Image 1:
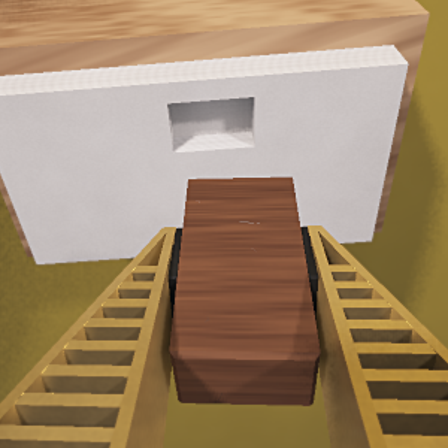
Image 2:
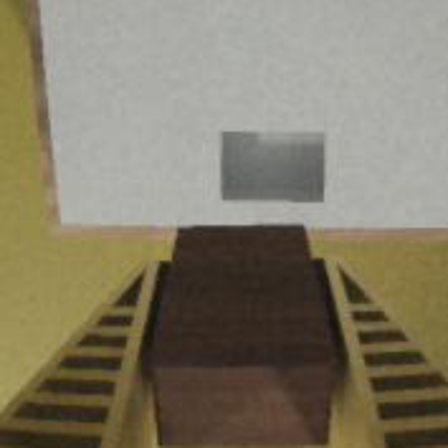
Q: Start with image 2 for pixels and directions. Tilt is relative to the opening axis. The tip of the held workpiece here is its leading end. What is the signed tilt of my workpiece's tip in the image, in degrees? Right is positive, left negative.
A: -5°
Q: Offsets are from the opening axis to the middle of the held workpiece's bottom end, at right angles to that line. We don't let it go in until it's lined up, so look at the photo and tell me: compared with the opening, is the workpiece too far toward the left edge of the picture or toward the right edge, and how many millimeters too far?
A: Toward the left edge, 3.5 mm
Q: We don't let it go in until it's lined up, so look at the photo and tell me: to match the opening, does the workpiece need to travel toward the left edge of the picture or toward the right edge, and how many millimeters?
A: Toward the right edge, 3.5 mm
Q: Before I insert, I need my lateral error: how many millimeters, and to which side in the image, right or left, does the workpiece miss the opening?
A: 3.5 mm, left
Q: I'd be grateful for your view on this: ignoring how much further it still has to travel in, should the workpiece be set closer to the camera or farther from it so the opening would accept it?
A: closer
